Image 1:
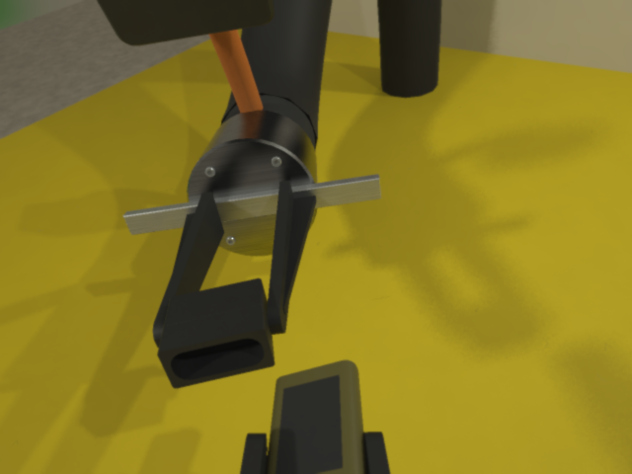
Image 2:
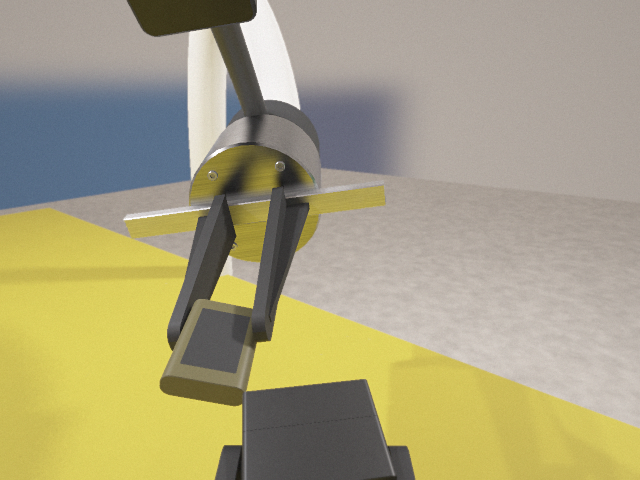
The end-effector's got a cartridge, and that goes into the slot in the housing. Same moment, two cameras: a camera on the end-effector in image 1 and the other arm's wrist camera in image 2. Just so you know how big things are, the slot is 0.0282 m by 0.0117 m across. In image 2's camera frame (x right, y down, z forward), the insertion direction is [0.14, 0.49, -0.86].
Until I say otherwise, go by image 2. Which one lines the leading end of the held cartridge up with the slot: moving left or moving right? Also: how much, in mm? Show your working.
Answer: Leading end at (202, 391), slot at (306, 406)
Gap along the axis ≈ 12.2 mm
Pushed straight in, it lands at (198, 428)
Its miss has a component of 108.3 px left
Scale that way ≈ 3.84 px/mm
Offset = 108.3 / 3.84 = 28.2 mm
=> 28.2 mm right

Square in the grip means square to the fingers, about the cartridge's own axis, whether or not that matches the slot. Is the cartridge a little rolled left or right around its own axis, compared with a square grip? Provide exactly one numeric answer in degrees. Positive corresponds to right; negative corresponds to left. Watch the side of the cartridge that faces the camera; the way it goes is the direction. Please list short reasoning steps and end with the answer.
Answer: Across its leading end, its midline runs from (159, 384) to (244, 399)
Square in the fingers, that would run from (161, 395) to (244, 388)
So it's rolled about 21° right
=> 21

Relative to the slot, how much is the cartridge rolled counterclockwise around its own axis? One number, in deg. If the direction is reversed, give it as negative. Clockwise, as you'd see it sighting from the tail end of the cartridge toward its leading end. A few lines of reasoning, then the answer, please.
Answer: Across its leading end, its midline runs from (159, 384) to (244, 399)
Matched to the slot, that would run from (159, 390) to (245, 392)
So it's rolled about 12° counterclockwise
=> 12

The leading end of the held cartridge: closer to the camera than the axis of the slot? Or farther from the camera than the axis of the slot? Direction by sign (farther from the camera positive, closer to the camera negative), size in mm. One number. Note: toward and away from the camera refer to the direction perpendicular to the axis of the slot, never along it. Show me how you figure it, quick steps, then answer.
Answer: Image 2: leading end at (202, 391), slot at (306, 406)
Image 1: leading end at (316, 376), slot at (218, 359)
Let g be the gap along the axis, d the offset away from image 2's camera, and s the offset to the right in image 2
s ≈ -28.2 mm
In image 2 it looks 8.8 mm out along the axis: 0.77 g - 0.63 d - 0.09 s = 8.8
In image 1 it looks 4.8 mm out along the axis: 0.7 g + 0.67 d + 0.25 s = 4.8
Solving: g = 12.2 mm, d = 5.0 mm
=> 5.0

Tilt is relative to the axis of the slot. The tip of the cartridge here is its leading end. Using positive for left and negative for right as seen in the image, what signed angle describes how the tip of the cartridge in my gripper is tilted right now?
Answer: 10°

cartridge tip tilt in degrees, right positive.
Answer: -10
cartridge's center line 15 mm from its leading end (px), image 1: (315, 422)
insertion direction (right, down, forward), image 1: [-0.15, -0.48, 0.86]
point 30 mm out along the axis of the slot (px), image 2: (295, 331)
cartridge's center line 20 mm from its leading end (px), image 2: (218, 343)
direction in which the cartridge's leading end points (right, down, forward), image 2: [-0.02, 0.48, -0.88]
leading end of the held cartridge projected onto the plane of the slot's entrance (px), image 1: (310, 347)

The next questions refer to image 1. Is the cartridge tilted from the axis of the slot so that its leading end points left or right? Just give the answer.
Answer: right

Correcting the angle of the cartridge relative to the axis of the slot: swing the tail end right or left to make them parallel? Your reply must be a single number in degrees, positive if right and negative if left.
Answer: 10
